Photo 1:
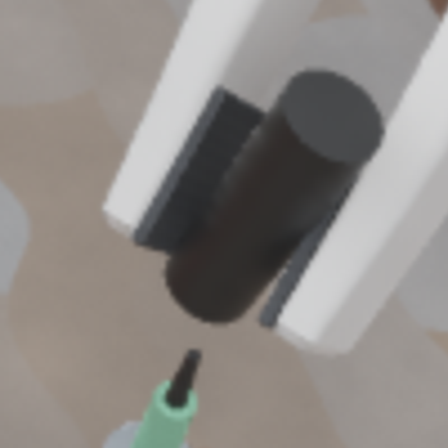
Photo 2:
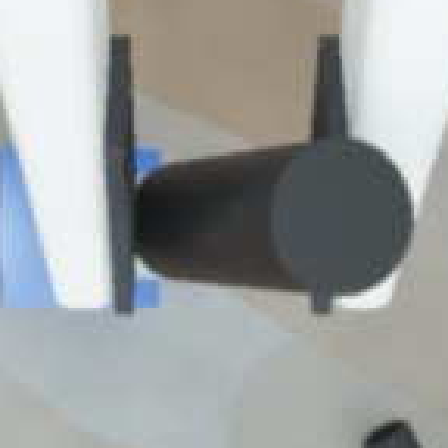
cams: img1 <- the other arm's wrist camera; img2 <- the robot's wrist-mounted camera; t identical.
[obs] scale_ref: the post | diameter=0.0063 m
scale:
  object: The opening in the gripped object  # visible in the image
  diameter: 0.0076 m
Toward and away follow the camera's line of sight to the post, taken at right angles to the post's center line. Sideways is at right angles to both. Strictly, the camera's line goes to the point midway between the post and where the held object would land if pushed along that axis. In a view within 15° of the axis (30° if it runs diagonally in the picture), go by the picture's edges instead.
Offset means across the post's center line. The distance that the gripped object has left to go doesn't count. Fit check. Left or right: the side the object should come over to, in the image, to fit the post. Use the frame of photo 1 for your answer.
Right
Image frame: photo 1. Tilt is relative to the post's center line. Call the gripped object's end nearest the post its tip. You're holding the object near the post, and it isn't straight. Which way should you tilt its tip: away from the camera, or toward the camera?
toward
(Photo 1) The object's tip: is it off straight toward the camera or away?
Away, by 4°.
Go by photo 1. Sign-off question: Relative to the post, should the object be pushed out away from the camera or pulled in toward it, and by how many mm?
In toward the camera, 1.0 mm
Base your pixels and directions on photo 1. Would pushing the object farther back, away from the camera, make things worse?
Yes
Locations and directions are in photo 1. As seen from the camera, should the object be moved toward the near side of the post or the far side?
near
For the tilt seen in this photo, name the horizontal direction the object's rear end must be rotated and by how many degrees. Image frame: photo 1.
Left, 9°
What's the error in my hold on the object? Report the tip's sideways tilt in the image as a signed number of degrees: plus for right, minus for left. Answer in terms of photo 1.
-9°
